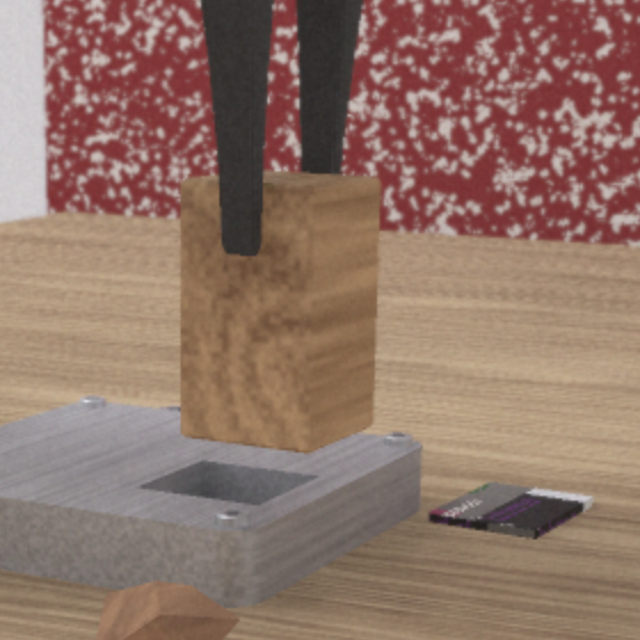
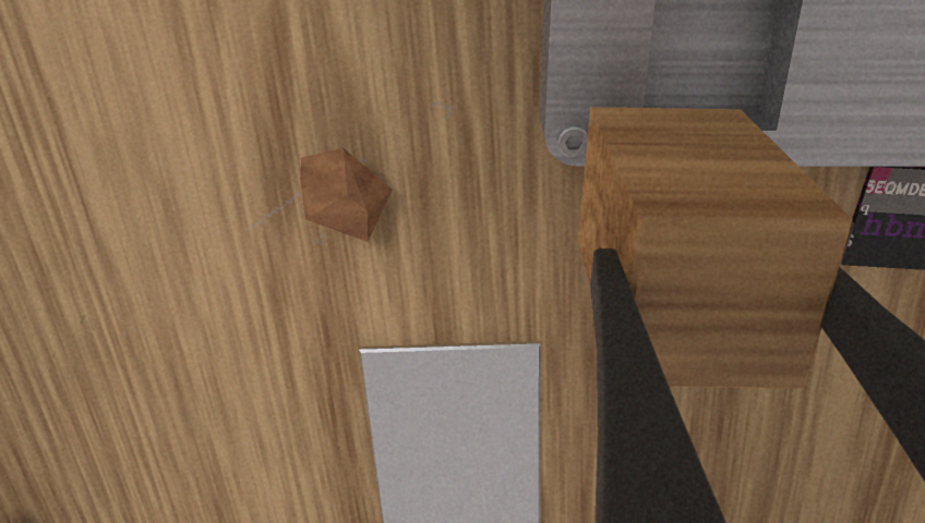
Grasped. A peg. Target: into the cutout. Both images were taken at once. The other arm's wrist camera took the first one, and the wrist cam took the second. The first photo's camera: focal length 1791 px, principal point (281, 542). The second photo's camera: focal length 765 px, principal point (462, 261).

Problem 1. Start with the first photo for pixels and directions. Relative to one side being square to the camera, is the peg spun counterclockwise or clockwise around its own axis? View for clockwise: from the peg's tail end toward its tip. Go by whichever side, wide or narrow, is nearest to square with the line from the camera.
Clockwise
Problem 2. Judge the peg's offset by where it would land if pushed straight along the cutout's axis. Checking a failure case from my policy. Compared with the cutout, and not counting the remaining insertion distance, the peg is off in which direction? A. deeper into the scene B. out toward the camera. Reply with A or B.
B
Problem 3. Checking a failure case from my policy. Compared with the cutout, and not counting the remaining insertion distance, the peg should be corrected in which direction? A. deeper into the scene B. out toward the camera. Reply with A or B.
A
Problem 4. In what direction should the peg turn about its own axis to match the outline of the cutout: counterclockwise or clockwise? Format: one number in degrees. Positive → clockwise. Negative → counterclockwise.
-1
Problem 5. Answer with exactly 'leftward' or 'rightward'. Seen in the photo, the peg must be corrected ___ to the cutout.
leftward
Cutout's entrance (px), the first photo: (229, 481)
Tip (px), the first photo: (278, 432)
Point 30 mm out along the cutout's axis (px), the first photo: (230, 326)
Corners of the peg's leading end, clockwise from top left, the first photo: (186, 437), (251, 413), (368, 428), (308, 453)
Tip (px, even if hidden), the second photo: (654, 176)
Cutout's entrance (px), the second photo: (719, 62)
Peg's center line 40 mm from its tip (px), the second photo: (717, 290)
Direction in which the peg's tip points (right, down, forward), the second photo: [0.01, -0.48, 0.88]
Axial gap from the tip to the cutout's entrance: 1.40 cm
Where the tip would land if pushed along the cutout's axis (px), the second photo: (639, 149)
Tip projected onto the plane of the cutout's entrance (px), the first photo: (277, 507)
